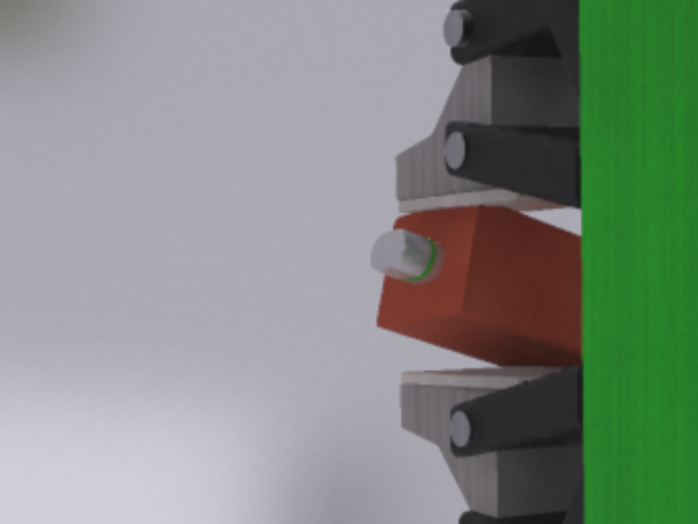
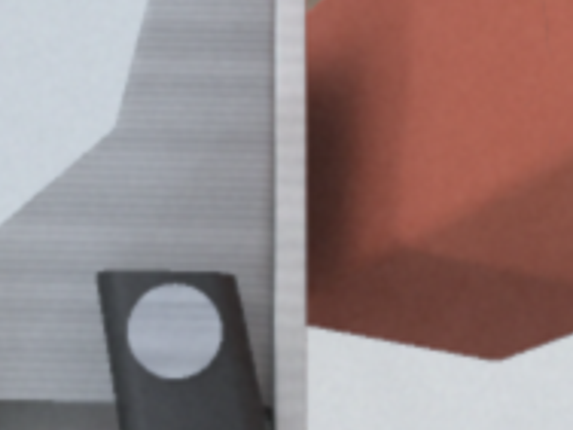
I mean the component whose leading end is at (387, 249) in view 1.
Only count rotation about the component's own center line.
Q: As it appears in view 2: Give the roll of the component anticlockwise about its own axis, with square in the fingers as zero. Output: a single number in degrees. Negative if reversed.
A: -6
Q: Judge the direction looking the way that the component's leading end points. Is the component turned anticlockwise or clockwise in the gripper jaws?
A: clockwise
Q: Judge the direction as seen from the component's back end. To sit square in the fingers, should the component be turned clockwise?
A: no
